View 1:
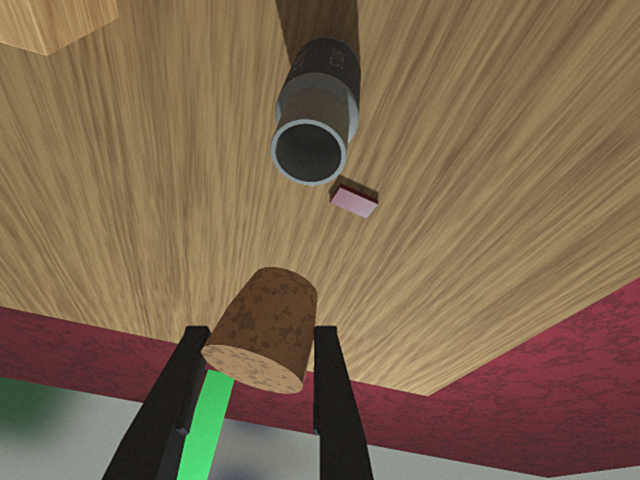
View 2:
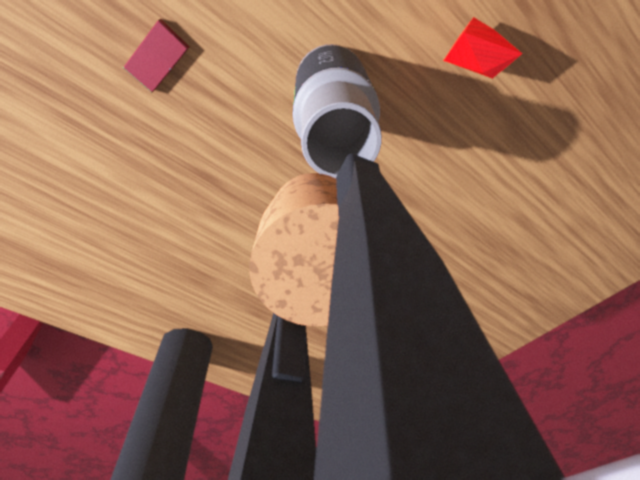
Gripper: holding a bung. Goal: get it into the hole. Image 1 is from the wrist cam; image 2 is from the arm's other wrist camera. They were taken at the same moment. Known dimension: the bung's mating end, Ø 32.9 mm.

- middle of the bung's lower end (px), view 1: [285, 288]
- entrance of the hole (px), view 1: [308, 155]
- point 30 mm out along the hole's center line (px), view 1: [299, 193]
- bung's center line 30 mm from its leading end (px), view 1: [255, 362]
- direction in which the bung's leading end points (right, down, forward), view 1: [0.26, -0.72, 0.64]
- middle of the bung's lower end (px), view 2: [314, 213]
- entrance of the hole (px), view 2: [341, 143]
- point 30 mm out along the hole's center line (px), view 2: [347, 173]
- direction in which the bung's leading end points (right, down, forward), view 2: [-0.08, -0.48, 0.87]
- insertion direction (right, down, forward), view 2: [-0.03, -0.62, 0.79]
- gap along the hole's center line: 6.87 cm
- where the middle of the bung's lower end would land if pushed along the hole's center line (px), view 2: [311, 130]
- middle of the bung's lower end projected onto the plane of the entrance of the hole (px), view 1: [307, 180]
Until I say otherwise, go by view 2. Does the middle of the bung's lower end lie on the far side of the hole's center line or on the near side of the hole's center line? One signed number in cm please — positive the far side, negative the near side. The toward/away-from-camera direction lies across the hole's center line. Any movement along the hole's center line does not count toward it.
-0.83
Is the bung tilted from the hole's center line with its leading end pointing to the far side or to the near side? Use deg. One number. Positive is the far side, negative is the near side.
9
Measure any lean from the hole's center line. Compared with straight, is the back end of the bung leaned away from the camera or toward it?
Toward the camera
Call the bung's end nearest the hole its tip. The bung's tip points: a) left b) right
a
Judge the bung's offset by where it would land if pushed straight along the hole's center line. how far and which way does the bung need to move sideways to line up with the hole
13.4 mm right
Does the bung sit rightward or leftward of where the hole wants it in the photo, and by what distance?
Leftward, 13.4 mm
